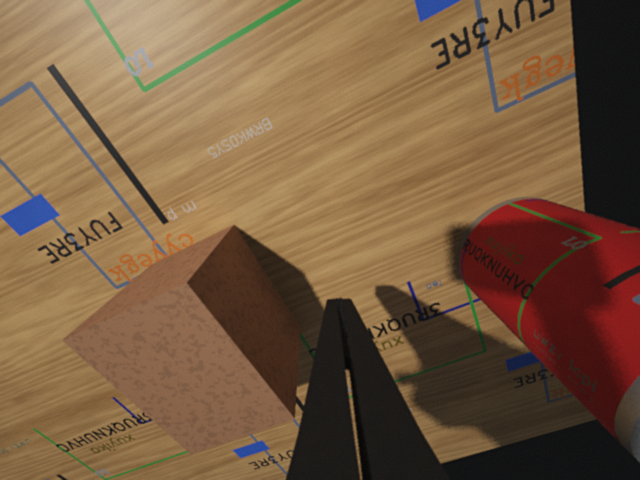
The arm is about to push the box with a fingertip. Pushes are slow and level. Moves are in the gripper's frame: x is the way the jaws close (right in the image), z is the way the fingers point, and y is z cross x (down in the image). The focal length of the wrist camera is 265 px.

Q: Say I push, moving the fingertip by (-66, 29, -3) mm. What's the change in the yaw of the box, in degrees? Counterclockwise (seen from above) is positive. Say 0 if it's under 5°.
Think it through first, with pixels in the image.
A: The push goes from (338, 303) to (212, 352).
In the image, it goes mostly left.
The center of mass is at (214, 332). Projected to the push's height, it's at (200, 359).
The push's line passes through the center of mass.
Pushing left, through the center of mass, slides it with almost no turn.
Answer: 0
